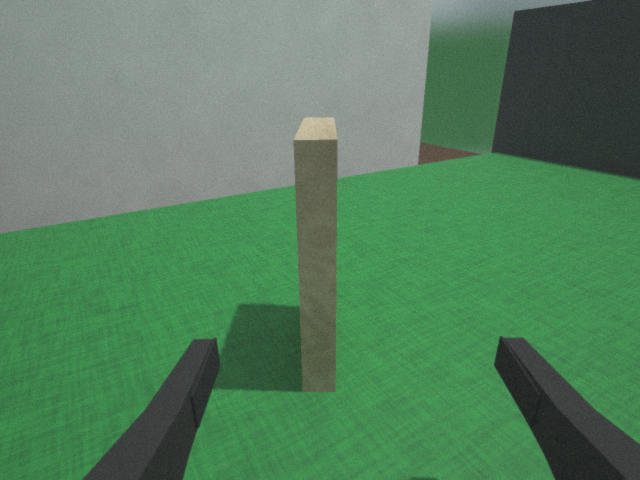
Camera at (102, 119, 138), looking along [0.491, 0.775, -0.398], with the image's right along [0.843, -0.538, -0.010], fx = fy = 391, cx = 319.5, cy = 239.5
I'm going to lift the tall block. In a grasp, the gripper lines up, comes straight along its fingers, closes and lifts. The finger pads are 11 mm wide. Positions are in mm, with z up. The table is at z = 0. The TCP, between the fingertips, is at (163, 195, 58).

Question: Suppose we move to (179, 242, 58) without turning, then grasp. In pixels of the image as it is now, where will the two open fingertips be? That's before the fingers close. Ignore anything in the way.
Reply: (218, 277) and (422, 275)

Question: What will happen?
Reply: It's held firmly, and lifts cleanly.

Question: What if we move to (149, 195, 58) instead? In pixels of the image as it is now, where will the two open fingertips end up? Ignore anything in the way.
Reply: (170, 369) and (465, 368)

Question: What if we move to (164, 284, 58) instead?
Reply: (159, 250) and (335, 249)
